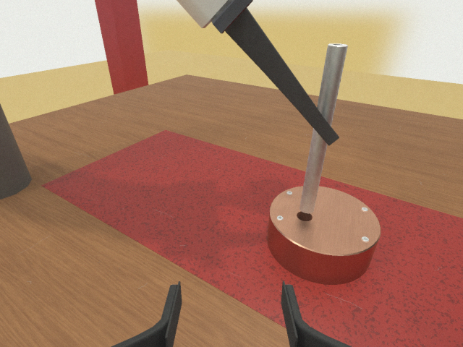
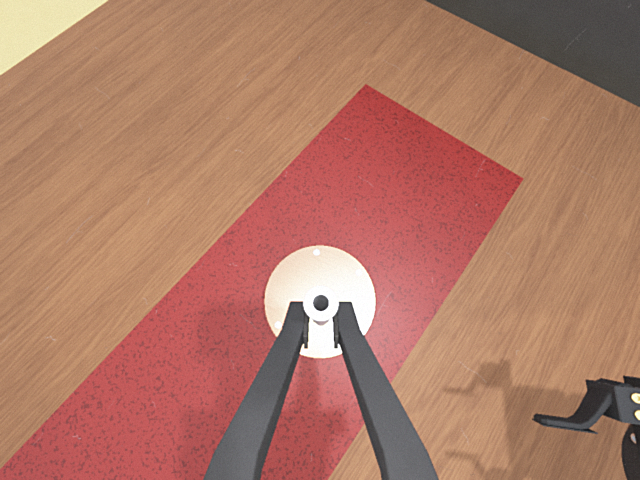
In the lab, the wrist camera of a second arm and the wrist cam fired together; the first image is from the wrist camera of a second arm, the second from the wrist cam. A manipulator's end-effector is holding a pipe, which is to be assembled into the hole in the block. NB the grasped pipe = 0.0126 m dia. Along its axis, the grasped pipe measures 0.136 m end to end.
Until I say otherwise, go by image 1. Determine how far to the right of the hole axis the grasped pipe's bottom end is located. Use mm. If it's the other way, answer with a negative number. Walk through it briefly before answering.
Leading end at [306, 209], hole at [304, 216]
Gap along the axis ≈ 8.5 mm
Pushed straight in, it lands at [305, 216]
Its miss has a component of 0.8 px to the right
Scale that way ≈ 1.13 px/mm
Offset = 0.8 / 1.13 = 0.7 mm
So: 0.7

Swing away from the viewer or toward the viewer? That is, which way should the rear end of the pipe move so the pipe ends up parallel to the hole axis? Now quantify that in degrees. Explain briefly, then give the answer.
Leading end at [306, 209]
50 mm back along its center line: [315, 160]
If it were straight, that would be at [315, 160]
The difference has a component of 0.1 px away from the viewer
At about 0.56 px/mm, that's 0.1 / 0.56 = 0.2 mm
Its rear end leans asin(0.2 / 50) = 0° that way
So: 0°
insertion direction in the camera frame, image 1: [-0.01, 0.86, 0.52]
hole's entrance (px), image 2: [320, 319]
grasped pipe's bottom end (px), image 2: [321, 318]
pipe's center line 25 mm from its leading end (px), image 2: [321, 317]
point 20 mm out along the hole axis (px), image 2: [320, 318]
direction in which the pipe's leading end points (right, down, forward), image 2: [0.00, 0.30, 0.95]
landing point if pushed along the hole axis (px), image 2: [321, 318]
